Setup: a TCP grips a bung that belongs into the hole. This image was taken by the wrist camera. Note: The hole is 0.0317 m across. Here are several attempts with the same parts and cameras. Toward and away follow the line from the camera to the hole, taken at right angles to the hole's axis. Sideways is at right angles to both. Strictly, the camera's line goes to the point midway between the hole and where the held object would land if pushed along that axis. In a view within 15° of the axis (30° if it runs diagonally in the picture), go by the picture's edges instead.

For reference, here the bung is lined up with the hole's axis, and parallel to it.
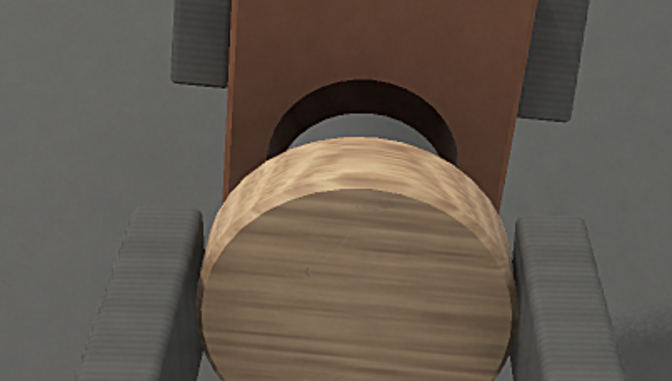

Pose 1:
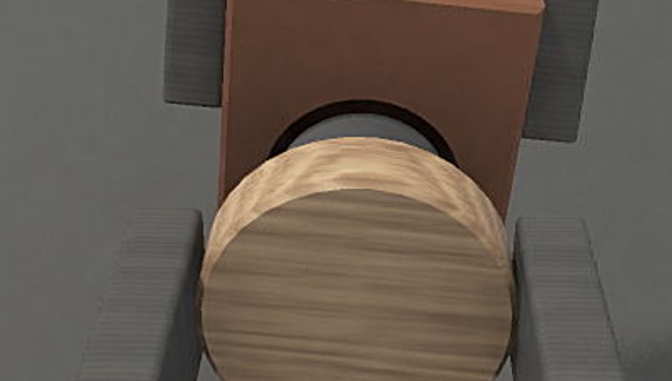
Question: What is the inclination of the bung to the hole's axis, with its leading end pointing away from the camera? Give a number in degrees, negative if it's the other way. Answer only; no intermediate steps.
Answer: 0
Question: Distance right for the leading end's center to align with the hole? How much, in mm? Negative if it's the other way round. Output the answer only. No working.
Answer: 0.0
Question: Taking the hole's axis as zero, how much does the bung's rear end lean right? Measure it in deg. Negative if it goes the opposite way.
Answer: 0
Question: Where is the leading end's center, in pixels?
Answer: (361, 190)
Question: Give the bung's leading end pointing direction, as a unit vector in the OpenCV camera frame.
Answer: [-0.01, -0.51, 0.86]
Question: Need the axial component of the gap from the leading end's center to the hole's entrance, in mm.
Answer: 0.2

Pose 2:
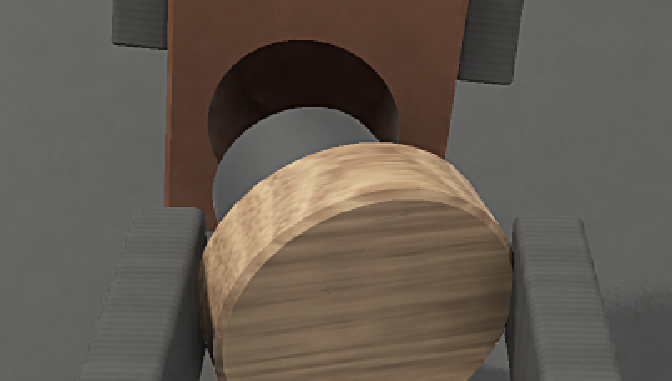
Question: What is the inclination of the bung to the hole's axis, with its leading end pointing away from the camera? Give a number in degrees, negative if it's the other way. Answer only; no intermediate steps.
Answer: -4
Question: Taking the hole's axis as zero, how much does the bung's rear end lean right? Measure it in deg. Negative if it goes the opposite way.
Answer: 21
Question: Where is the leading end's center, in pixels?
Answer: (298, 182)
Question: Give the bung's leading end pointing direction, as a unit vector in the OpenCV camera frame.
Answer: [-0.35, -0.57, 0.75]
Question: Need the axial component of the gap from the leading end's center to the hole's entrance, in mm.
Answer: 12.7

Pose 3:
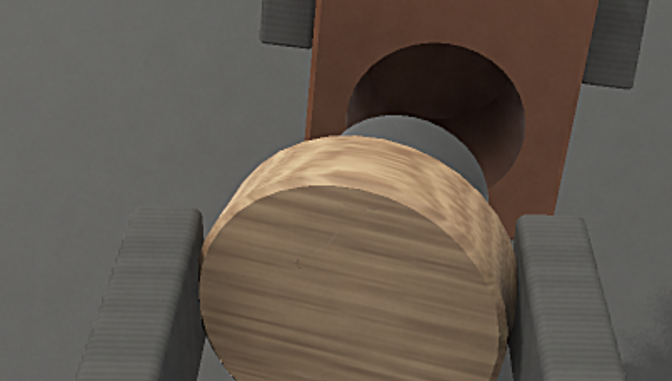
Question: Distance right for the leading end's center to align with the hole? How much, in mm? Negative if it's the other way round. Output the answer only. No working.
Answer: 4.5
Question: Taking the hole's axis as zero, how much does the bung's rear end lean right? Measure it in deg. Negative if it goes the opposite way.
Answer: -10
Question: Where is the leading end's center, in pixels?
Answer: (403, 193)
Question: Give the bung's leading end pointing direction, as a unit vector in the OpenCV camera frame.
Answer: [0.22, -0.49, 0.84]
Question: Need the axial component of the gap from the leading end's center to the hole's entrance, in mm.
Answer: 24.3

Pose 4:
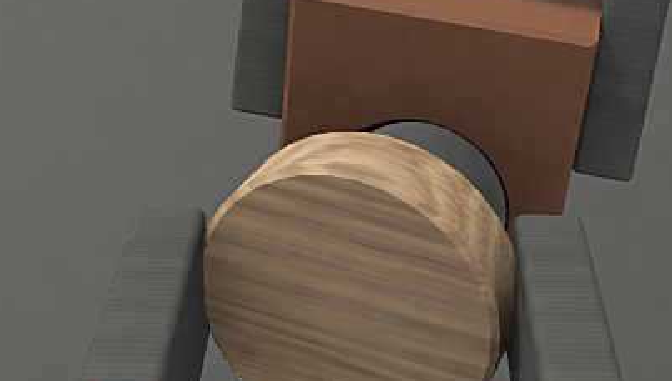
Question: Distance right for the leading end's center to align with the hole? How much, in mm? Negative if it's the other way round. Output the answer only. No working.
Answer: -1.1
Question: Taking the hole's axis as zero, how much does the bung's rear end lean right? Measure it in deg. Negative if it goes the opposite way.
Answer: -9
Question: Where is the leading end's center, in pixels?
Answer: (421, 202)
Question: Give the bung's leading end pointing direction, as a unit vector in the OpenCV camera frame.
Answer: [0.32, -0.44, 0.84]
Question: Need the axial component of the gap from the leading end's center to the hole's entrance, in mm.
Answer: 2.3

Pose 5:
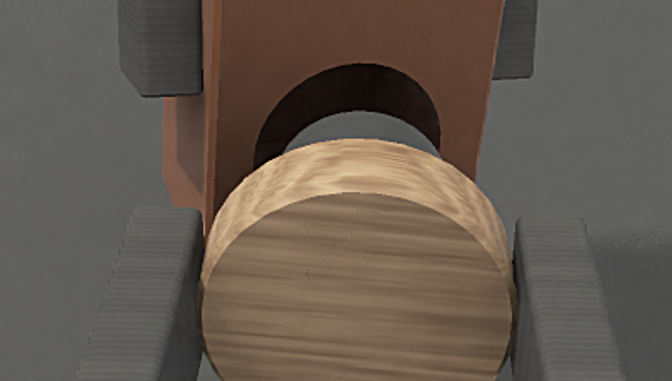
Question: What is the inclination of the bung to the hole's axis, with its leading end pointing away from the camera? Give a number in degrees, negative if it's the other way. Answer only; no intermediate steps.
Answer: 10
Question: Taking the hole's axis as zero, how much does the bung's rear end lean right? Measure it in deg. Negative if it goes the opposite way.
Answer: -17
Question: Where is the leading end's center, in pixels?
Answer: (361, 188)
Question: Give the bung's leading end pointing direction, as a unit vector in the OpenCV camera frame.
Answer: [-0.01, -0.53, 0.85]
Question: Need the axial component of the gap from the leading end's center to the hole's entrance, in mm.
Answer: 4.7

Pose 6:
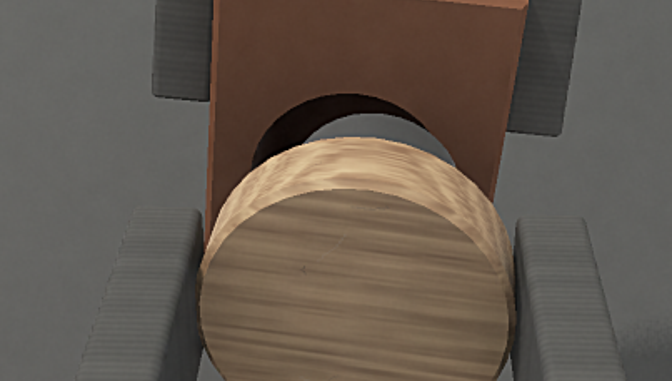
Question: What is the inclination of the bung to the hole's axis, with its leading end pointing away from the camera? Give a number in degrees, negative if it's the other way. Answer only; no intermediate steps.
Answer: 0
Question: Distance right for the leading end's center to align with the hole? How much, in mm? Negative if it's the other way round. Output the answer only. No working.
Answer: -4.2
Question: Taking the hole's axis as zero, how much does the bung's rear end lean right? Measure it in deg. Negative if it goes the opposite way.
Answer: -4
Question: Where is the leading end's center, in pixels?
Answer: (374, 190)
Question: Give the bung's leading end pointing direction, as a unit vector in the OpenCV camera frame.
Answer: [0.06, -0.51, 0.86]
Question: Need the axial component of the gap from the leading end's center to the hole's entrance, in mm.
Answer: 2.6

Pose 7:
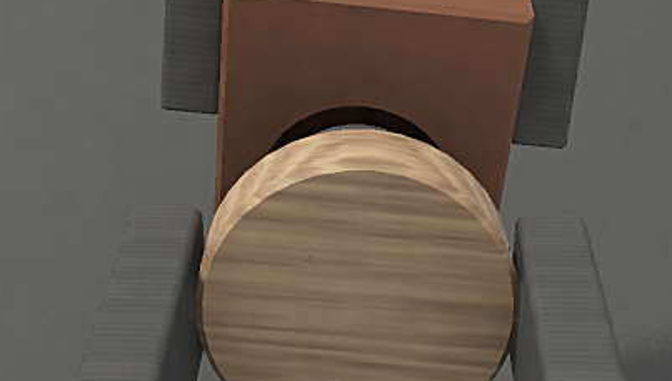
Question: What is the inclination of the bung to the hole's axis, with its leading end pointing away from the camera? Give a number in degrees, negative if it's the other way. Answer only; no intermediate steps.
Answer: 6
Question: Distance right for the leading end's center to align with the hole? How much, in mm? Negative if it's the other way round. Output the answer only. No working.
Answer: -0.1
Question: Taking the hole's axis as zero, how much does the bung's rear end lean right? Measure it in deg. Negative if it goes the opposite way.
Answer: 2
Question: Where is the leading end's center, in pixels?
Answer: (355, 205)
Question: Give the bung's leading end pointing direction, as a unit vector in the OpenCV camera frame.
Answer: [-0.04, -0.41, 0.91]
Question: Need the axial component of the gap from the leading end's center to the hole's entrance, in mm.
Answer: 3.3
